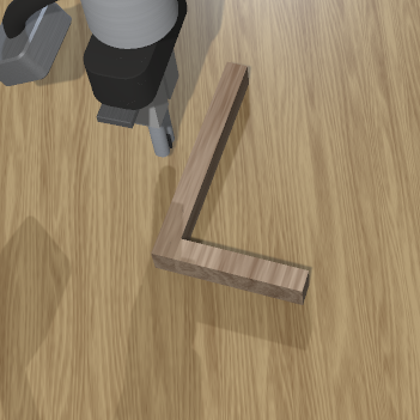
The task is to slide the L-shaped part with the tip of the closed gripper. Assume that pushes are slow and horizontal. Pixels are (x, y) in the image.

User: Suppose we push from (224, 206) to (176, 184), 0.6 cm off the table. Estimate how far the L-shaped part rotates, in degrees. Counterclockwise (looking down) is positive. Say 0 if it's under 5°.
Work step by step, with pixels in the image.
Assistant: In the image, it goes mostly left.
The center of mass is at (216, 200).
The push's line passes through the center of mass.
Pushing left, through the center of mass, slides it with almost no turn.
Answer: 0
